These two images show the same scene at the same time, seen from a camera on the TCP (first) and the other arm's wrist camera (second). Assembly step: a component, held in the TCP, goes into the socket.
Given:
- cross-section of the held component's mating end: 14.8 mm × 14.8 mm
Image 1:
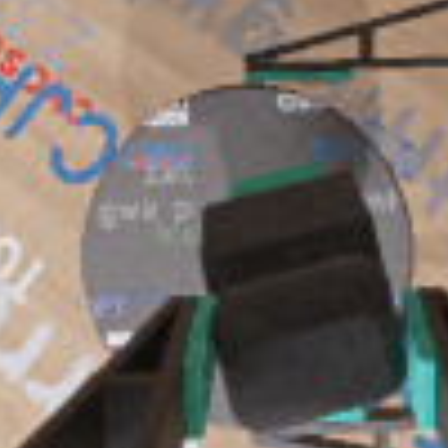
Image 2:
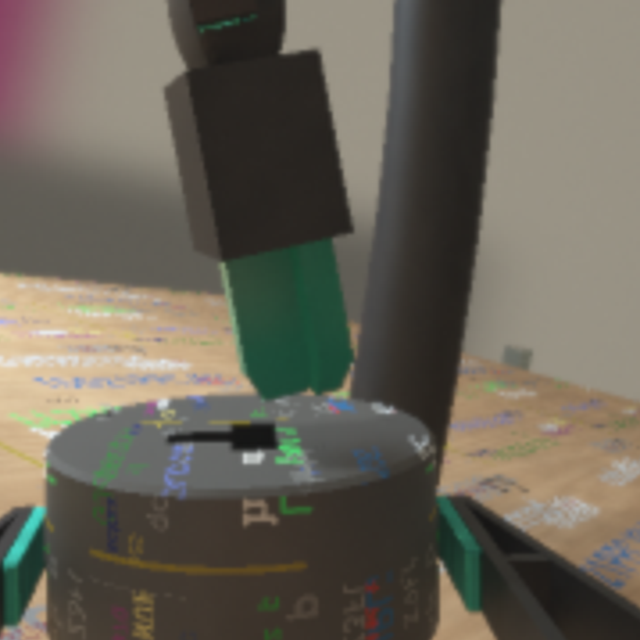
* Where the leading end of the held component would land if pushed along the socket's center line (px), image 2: x=298, y=440
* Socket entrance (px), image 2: x=222, y=436

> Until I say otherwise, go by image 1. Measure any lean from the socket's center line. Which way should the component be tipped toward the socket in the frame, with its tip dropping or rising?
dropping

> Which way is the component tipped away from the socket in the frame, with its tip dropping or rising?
rising
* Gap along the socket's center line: 7.2 mm

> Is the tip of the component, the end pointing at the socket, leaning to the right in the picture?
No

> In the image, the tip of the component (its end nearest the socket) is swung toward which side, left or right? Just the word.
left
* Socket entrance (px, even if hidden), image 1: x=266, y=269
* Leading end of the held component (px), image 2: x=296, y=390

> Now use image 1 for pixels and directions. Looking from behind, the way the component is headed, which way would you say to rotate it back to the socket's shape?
Clockwise.
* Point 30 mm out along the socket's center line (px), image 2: x=218, y=236

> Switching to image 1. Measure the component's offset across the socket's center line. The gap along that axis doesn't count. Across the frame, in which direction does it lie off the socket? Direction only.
right
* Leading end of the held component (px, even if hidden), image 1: x=283, y=206
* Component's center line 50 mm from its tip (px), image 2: x=233, y=55
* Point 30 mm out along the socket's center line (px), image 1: x=259, y=300

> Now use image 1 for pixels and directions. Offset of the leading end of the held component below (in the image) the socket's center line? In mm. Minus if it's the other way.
-11.3
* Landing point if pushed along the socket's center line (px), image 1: x=284, y=202

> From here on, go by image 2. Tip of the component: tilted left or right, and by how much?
Right by 9.6°

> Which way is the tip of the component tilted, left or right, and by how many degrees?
Right, 9.6 degrees

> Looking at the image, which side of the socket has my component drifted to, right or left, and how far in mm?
Right, 11.3 mm

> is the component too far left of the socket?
no
